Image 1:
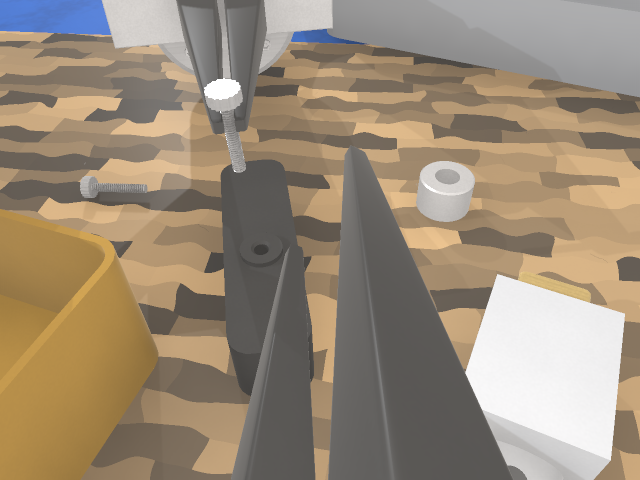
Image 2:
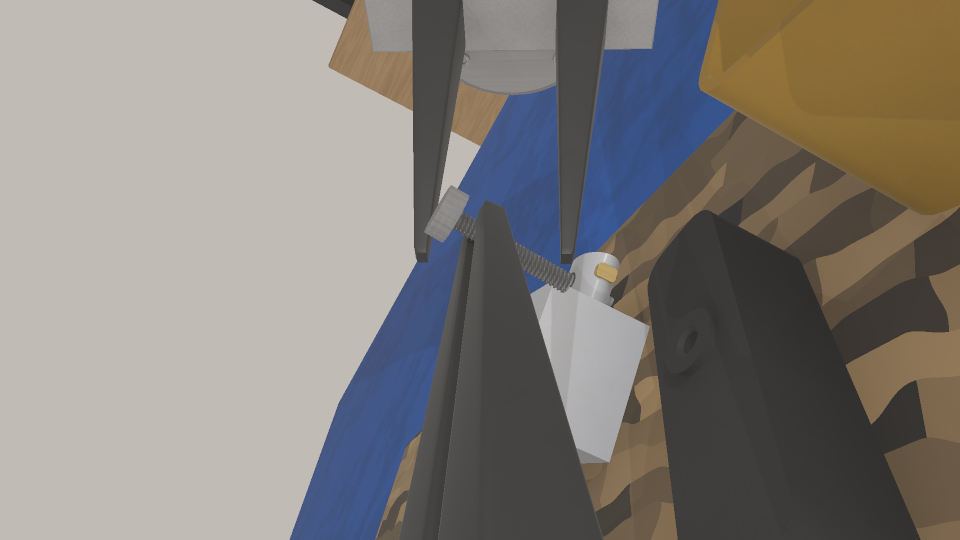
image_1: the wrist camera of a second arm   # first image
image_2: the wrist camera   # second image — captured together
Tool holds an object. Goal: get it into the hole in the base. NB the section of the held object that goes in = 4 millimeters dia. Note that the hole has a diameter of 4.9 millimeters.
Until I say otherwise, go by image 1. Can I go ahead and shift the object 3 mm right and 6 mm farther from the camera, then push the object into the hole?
Not yet. That move goes the wrong way. Tilt the object's rear end 2° right and 3° farther from the camera, pivoting on its tip. Shift the object 3 mm right and 6 mm closer to the camera. Then push it straight in.
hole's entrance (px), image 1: (261, 247)
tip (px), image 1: (239, 168)
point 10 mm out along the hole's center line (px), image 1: (257, 225)
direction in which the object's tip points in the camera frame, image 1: [0.05, 0.66, 0.75]
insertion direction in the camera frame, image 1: [0.02, 0.70, 0.71]
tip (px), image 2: (568, 284)
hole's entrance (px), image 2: (687, 340)
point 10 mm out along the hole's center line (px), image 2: (644, 319)
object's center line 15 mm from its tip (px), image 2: (497, 243)
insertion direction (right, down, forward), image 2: [0.89, 0.43, 0.18]
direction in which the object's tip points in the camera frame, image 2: [0.86, 0.49, 0.15]
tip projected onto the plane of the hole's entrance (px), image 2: (700, 349)
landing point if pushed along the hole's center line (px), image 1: (250, 236)
